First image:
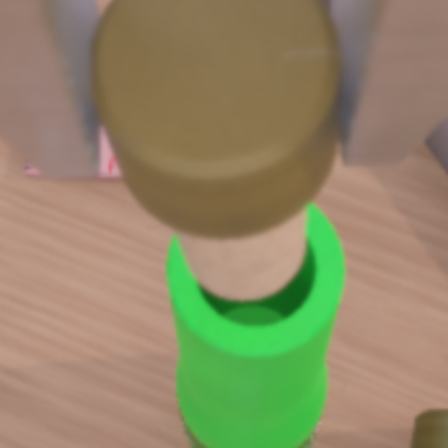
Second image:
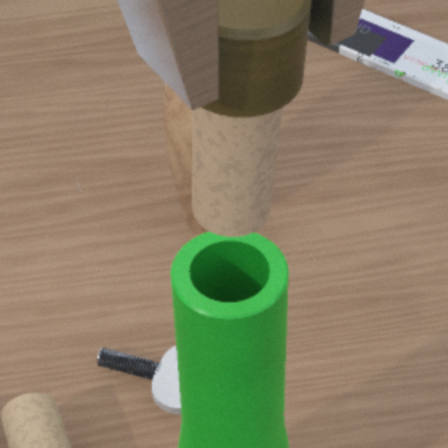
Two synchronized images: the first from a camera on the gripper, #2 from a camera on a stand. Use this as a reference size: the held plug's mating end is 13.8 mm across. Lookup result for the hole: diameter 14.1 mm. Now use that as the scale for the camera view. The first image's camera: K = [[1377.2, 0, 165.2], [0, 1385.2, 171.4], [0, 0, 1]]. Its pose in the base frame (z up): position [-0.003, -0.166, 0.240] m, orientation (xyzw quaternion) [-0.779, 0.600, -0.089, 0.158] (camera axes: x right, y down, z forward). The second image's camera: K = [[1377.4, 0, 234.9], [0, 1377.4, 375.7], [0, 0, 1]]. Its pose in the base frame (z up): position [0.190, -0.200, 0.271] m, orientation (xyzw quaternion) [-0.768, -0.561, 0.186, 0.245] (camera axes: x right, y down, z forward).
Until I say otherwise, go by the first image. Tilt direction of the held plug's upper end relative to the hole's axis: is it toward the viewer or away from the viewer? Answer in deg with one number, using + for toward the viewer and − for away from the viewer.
-1

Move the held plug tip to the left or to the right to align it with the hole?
Right

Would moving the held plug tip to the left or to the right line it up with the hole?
Right

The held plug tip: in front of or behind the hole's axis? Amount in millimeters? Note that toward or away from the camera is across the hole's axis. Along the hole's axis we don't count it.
1 mm in front

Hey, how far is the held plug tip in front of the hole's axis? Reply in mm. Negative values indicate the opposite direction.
1
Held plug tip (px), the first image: (243, 240)
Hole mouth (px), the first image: (255, 267)
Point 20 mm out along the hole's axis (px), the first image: (257, 209)
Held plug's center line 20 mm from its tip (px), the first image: (231, 170)
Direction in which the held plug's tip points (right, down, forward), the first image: [0.11, 0.36, 0.93]
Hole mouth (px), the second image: (229, 271)
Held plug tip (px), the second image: (231, 208)
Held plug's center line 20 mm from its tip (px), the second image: (236, 117)
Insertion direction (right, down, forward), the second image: [0.01, 0.59, 0.81]
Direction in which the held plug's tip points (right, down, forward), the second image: [-0.04, 0.60, 0.80]
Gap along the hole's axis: 14 mm
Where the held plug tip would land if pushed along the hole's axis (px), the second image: (232, 263)
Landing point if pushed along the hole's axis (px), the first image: (243, 277)
